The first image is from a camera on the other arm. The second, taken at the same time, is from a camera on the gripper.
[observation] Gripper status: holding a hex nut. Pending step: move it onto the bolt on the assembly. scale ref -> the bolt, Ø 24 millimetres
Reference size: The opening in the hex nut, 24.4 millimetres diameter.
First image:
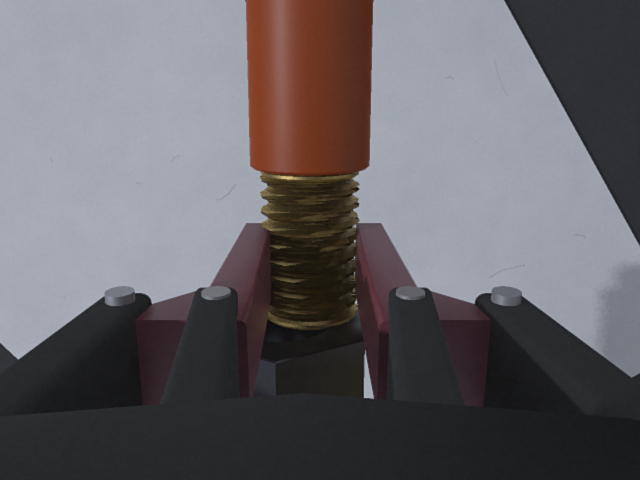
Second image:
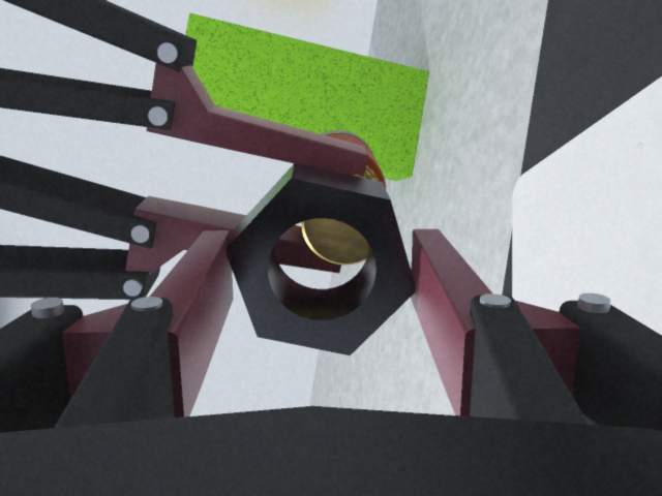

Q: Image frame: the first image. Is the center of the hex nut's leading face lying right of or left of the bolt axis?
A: left
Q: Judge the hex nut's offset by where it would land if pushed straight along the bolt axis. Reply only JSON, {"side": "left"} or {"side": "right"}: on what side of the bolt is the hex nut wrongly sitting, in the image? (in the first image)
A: {"side": "left"}
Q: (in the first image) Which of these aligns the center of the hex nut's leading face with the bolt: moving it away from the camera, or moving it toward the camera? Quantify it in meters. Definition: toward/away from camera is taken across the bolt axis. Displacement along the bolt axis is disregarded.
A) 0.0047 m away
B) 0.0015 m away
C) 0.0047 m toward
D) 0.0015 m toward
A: A
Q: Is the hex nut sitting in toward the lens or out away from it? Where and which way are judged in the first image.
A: in
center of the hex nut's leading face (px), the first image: (281, 320)
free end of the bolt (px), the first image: (310, 312)
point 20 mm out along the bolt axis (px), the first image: (310, 385)
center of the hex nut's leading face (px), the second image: (321, 244)
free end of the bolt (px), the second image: (346, 222)
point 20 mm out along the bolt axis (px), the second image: (350, 245)
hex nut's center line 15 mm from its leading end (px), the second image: (321, 263)
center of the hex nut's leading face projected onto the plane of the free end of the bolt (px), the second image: (321, 244)
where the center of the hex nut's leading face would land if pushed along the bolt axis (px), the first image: (281, 319)
